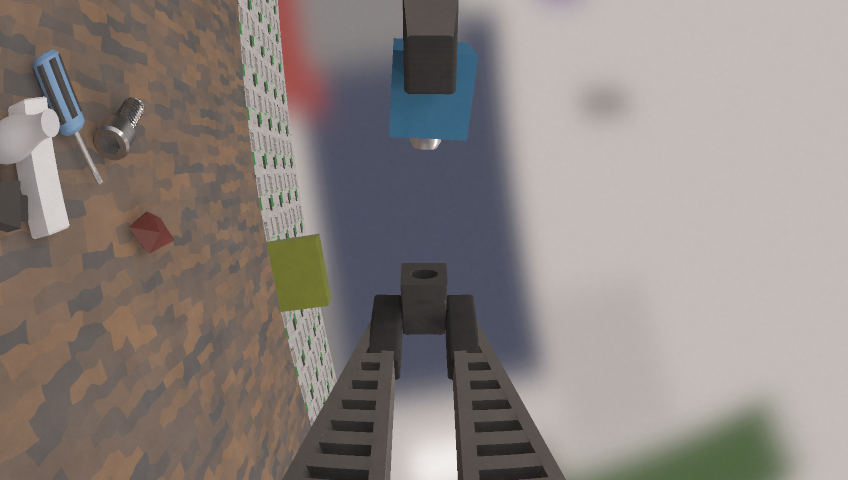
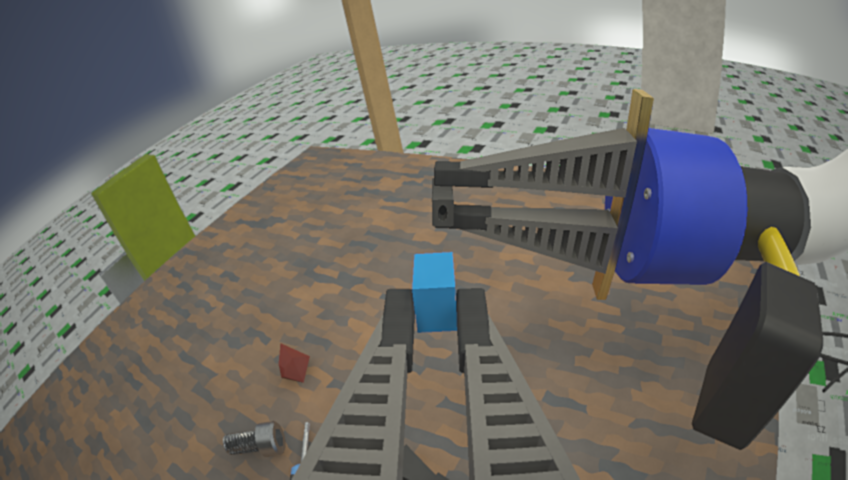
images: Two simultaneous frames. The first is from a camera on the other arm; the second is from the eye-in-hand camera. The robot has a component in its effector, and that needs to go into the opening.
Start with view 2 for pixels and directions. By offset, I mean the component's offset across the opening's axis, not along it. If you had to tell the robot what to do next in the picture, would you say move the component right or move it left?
I'd say move it right.
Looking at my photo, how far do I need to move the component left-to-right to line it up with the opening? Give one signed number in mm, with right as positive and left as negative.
+4 mm
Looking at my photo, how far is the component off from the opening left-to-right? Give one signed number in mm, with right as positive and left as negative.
-4 mm
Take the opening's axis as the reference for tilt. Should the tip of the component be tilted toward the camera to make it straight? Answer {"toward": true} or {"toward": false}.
{"toward": true}
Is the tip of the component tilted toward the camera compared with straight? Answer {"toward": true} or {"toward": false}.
{"toward": false}
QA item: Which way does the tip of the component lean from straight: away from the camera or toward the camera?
The tip leans 4° away from the camera.
